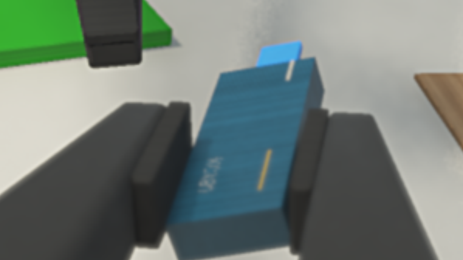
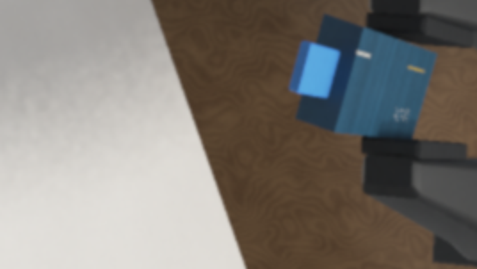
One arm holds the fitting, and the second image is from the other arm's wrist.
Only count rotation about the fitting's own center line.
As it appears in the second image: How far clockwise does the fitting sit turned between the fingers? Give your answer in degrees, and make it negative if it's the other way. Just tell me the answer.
14
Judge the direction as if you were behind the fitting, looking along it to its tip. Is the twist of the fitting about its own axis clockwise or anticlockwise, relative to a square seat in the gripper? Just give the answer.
anticlockwise
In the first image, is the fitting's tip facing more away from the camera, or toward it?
away
